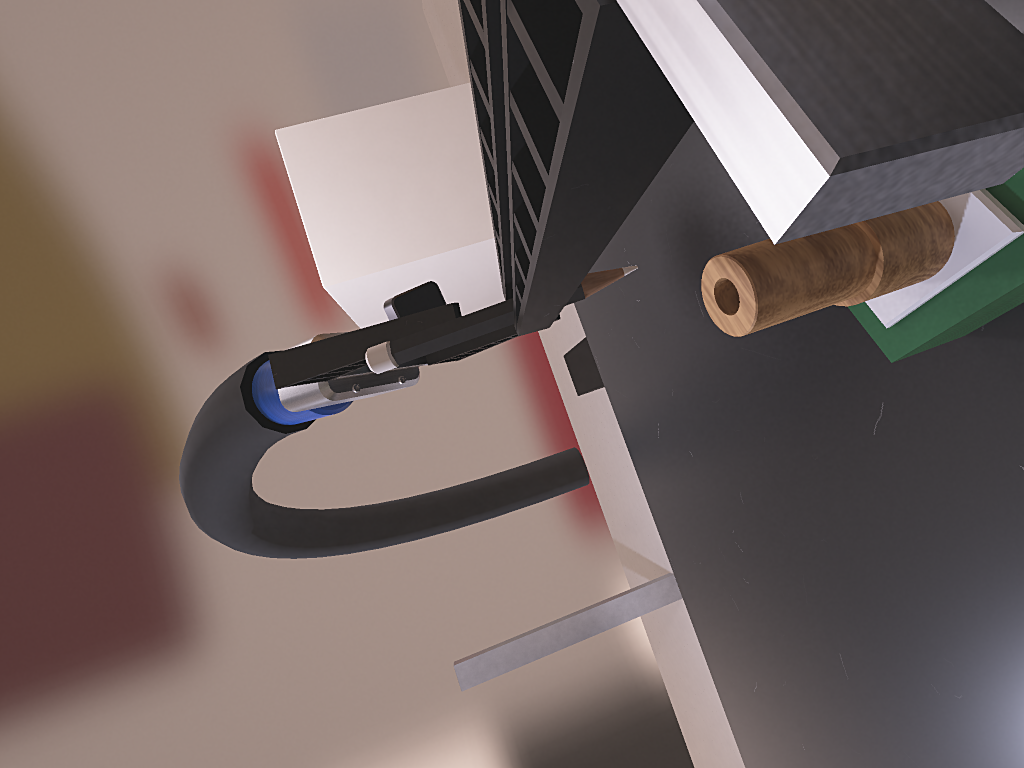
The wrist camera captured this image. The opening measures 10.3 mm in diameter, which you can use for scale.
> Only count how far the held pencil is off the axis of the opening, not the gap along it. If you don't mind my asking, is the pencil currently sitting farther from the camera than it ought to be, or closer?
farther

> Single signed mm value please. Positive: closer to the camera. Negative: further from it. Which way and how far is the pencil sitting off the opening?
-15.4

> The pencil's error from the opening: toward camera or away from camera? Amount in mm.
Away from camera, 15.4 mm.

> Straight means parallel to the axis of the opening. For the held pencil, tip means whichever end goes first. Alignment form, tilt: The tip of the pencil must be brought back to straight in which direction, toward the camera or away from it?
The tip must be brought back 15° away from the camera.

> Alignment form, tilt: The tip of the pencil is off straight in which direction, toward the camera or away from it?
The tip is off straight by 15° toward the camera.

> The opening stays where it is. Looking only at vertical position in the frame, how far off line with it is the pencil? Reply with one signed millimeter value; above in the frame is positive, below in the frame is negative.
+15.5 mm

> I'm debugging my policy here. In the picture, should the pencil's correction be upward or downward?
Downward

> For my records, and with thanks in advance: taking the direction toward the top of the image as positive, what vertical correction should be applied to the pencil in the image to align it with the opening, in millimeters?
-15.5 mm
